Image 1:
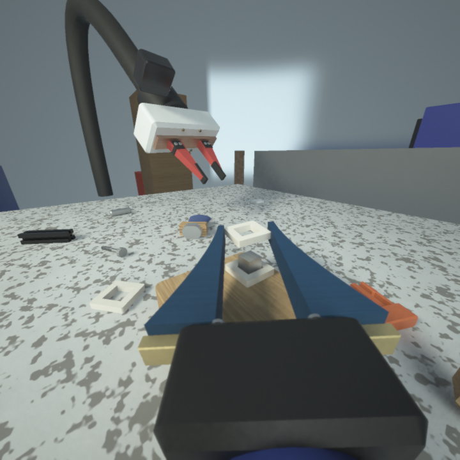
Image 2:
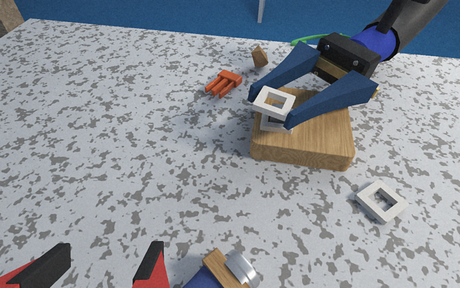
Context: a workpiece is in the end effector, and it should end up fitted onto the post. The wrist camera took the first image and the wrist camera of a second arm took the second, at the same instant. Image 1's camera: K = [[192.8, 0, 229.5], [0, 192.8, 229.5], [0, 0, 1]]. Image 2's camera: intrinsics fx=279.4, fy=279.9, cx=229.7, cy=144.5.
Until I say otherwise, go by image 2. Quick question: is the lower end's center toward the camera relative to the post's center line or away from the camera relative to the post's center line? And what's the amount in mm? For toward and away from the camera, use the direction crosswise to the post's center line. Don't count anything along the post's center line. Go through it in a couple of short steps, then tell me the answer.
Image 2: lower end at [273, 105], post at [279, 108]
Image 1: lower end at [246, 236], post at [249, 255]
Let g be the gap along the axis, d the offset away from image 2's camera, and s the offset to the right in image 2
s ≈ -5.6 mm
In image 2 it looks 1.9 mm out along the axis: 0.78 g + 0.63 d + 0.01 s = 1.9
In image 1 it looks 16.6 mm out along the axis: 0.87 g - 0.37 d - 0.31 s = 16.6
Solving: g = 12.1 mm, d = -11.8 mm
Answer: Toward, 11.8 mm
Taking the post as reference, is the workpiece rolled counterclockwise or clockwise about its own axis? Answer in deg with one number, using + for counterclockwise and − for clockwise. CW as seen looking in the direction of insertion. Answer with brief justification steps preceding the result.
Across its lower end, its midline runs from [257, 99] to [289, 111]
Matched to the post, that would run from [256, 101] to [290, 109]
So it's rolled about 13° clockwise
Answer: -13
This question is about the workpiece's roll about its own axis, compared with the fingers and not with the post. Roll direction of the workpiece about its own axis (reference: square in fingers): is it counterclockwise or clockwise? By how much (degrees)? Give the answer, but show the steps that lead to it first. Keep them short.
Across its lower end, its midline runs from [257, 99] to [289, 111]
Square in the fingers, that would run from [260, 96] to [286, 115]
So it's rolled about 24° counterclockwise
Answer: Counterclockwise, 24 deg
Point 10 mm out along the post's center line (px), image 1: [250, 244]
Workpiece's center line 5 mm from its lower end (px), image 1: [246, 230]
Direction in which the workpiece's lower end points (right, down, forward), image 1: [0.08, 0.90, 0.42]
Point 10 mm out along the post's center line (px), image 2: [280, 100]
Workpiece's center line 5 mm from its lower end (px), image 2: [274, 100]
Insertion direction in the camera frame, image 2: [-0.02, 0.68, 0.74]
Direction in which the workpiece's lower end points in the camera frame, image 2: [-0.12, 0.66, 0.74]
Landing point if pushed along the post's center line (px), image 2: [271, 115]
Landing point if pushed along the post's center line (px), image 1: [246, 248]
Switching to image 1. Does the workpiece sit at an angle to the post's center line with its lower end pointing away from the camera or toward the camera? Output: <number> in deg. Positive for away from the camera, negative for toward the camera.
+4
